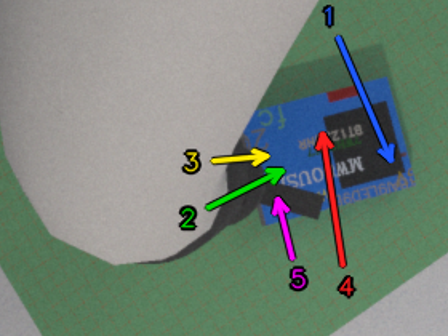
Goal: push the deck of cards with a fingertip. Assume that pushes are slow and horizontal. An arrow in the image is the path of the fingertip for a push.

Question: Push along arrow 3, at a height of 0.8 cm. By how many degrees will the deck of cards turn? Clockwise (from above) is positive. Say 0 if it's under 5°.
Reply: 0
